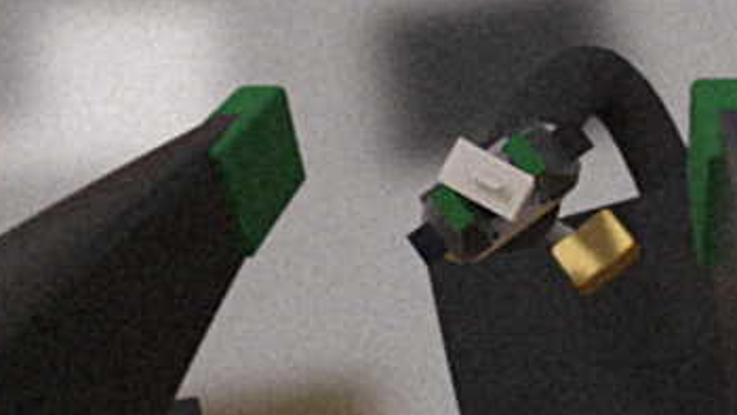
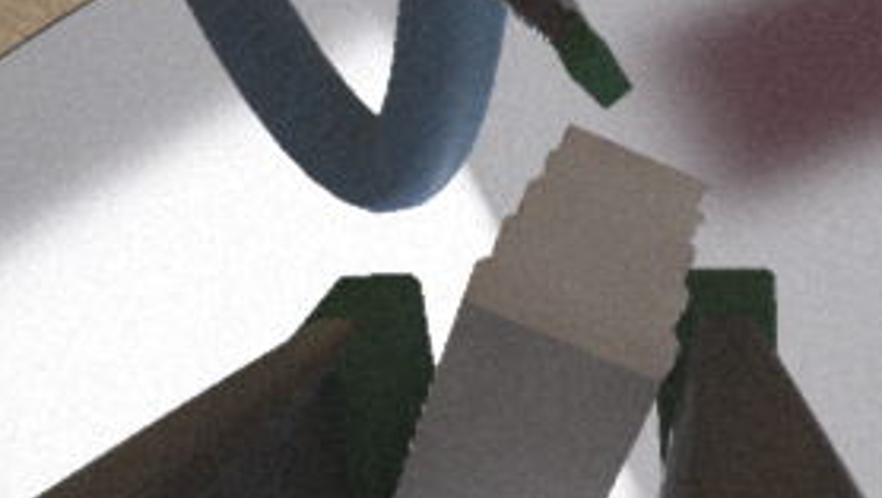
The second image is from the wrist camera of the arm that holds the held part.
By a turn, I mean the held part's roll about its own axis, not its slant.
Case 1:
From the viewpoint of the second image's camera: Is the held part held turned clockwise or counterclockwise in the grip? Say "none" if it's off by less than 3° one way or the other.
clockwise
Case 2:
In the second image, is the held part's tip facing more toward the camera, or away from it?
away
